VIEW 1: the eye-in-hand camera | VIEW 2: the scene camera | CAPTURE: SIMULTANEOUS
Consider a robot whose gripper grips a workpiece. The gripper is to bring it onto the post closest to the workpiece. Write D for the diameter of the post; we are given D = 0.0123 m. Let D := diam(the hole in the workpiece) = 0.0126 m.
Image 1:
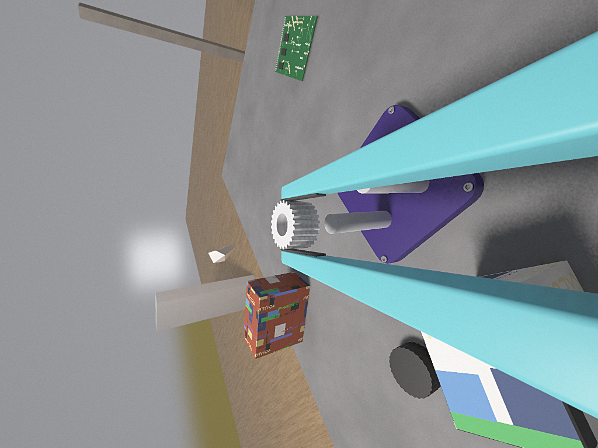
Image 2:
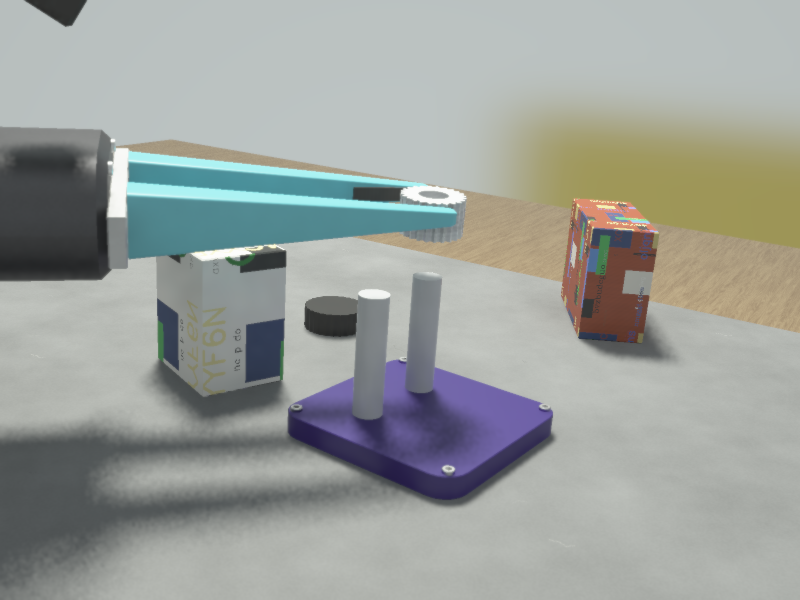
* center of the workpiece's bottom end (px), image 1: [305, 224]
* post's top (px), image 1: [330, 224]
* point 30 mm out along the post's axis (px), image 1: [288, 227]
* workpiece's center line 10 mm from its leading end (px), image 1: [291, 224]
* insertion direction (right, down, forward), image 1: [0.85, -0.07, 0.52]
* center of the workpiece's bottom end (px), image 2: [429, 232]
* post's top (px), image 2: [427, 276]
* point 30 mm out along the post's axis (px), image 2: [433, 205]
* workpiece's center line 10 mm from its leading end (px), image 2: [432, 208]
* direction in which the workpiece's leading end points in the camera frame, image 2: [-0.08, 0.92, 0.37]
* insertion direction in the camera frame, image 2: [-0.07, 0.95, 0.31]
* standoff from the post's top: 18.9 mm
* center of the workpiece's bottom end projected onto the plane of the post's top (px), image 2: [426, 276]
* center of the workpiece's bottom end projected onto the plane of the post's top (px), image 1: [331, 222]

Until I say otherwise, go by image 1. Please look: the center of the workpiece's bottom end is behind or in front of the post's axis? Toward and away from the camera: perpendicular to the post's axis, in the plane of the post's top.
in front

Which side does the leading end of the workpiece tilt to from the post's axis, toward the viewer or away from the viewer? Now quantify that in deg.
0°

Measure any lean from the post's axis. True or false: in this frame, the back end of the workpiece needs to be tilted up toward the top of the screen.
False

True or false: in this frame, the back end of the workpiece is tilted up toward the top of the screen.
True
